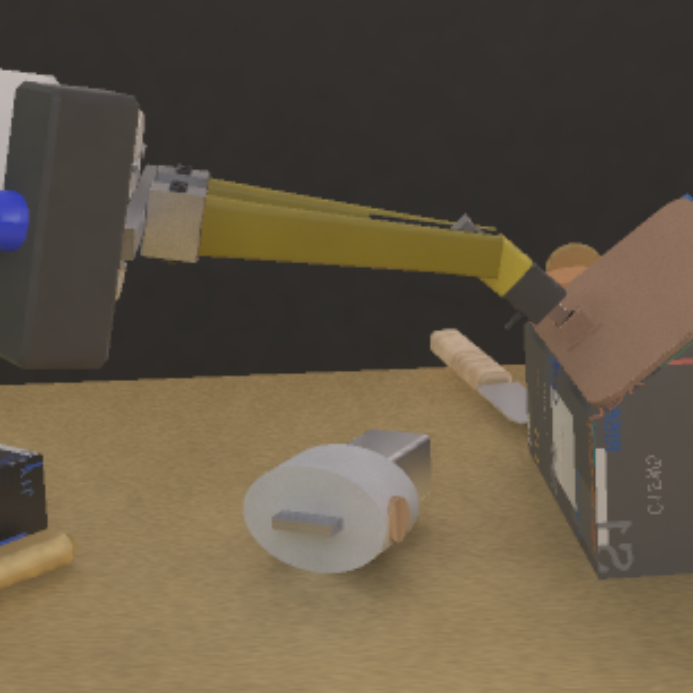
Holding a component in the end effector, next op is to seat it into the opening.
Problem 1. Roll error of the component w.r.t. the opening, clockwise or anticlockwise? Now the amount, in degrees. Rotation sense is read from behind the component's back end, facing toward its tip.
Can't tell exactly from this view: somewhere between 28° clockwise and 34° anticlockwise. A closer look or another angle would help.
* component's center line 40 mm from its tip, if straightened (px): (486, 223)
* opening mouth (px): (567, 316)
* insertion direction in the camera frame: [0.63, 0.76, 0.13]
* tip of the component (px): (563, 318)
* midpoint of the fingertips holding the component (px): (496, 253)

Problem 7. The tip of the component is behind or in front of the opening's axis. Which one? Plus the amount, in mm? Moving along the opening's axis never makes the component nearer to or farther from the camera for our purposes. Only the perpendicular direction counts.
Hard to tell from this view: somewhere between 9.0 mm in front and 2.0 mm behind. A closer look or another angle would help.
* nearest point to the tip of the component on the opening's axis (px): (565, 314)
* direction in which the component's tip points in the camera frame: [0.75, 0.63, 0.21]
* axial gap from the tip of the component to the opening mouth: 0.7 mm
